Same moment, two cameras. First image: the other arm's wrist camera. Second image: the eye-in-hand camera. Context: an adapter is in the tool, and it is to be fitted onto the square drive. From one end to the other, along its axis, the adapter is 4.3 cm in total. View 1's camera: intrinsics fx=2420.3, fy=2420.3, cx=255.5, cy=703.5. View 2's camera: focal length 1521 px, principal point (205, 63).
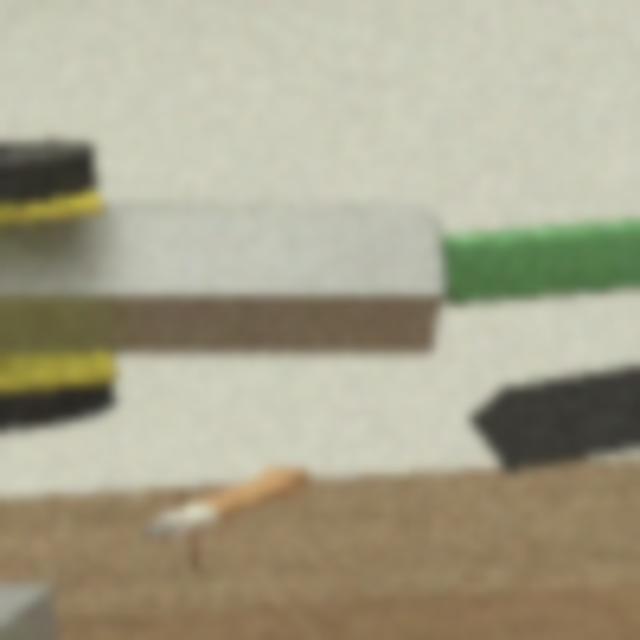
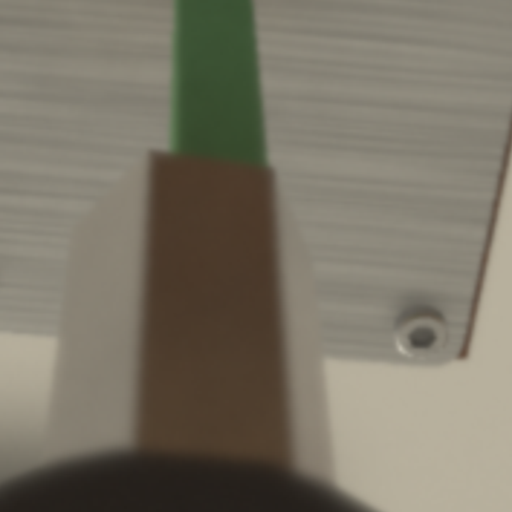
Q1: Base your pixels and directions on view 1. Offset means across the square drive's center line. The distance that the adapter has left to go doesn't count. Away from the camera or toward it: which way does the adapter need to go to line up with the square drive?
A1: away
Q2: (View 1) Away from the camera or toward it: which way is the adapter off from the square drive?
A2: toward
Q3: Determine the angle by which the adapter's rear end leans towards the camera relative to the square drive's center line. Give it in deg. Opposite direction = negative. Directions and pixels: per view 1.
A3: 0
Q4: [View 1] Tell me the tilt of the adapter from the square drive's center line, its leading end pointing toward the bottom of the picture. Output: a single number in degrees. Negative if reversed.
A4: 5
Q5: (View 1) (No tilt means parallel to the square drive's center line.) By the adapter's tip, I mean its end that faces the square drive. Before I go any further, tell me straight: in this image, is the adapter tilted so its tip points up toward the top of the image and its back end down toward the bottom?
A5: No
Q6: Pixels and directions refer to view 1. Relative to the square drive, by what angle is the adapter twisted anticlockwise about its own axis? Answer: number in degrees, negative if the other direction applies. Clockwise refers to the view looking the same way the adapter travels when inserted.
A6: -4
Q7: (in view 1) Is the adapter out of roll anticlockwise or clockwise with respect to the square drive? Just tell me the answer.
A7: Clockwise
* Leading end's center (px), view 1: (429, 277)
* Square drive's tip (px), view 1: (442, 270)
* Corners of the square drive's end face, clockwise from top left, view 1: (434, 234), (447, 242), (450, 307), (437, 298)
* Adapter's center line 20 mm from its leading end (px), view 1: (225, 277)
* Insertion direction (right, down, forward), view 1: [0.99, -0.10, 0.10]
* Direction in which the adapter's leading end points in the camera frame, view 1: [0.99, -0.02, 0.12]
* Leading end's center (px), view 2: (193, 242)
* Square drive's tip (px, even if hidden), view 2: (218, 234)
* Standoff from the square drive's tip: 2 mm
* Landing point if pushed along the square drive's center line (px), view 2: (193, 229)
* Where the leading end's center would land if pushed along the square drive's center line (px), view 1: (446, 275)
